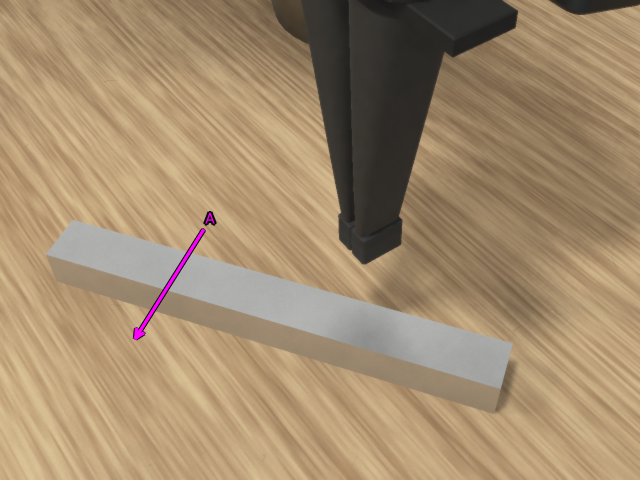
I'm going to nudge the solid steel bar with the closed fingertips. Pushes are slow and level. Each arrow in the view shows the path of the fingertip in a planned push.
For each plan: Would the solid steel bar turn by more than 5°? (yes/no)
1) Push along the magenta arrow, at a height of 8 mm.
yes
